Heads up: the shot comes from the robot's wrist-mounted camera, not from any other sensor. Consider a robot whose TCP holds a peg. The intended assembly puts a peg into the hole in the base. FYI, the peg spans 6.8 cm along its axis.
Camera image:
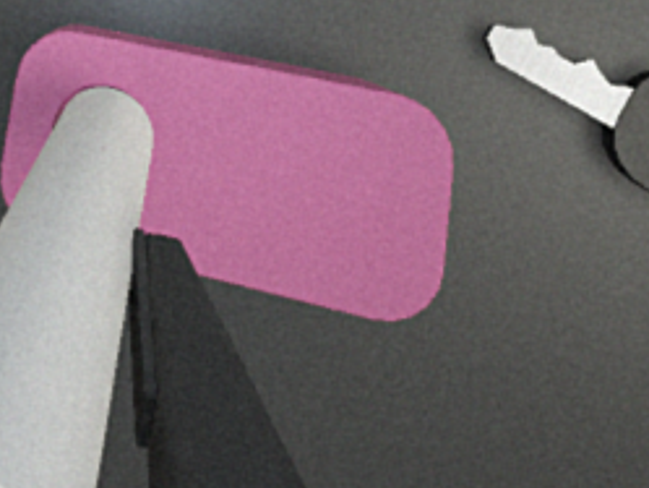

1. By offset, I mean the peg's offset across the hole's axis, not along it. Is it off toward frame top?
Yes

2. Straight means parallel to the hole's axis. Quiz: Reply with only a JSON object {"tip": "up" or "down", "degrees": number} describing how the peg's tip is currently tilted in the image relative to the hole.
{"tip": "up", "degrees": 10}

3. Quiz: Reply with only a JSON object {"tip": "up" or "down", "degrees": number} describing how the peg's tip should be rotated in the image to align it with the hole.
{"tip": "down", "degrees": 10}

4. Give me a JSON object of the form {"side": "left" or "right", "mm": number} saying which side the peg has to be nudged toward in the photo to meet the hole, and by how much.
{"side": "left", "mm": 1.2}

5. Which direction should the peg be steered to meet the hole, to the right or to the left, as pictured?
It should be steered to the left.

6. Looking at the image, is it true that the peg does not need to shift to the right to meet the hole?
Yes

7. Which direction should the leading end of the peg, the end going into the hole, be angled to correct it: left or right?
left

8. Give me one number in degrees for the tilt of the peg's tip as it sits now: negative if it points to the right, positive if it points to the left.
-6°
